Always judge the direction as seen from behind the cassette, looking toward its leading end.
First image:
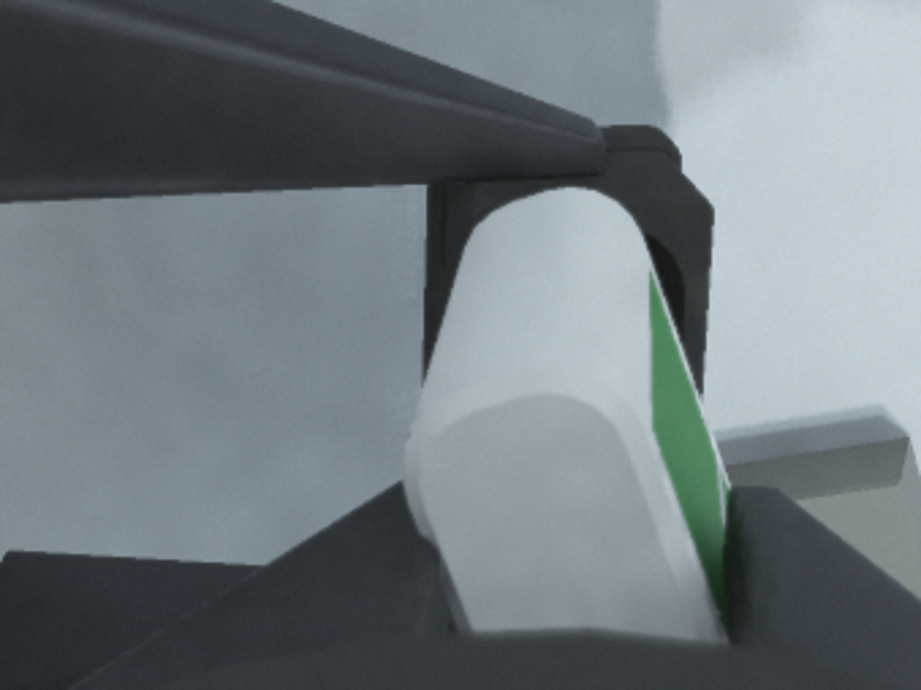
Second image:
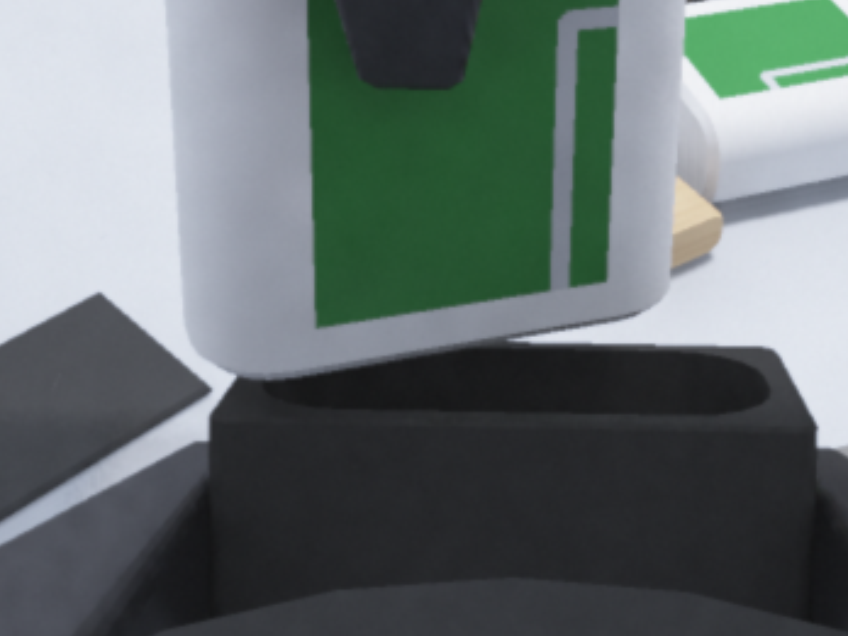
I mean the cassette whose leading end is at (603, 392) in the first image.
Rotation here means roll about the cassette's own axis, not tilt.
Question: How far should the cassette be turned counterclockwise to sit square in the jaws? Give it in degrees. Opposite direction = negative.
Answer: -22

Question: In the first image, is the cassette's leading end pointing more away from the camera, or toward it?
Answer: away
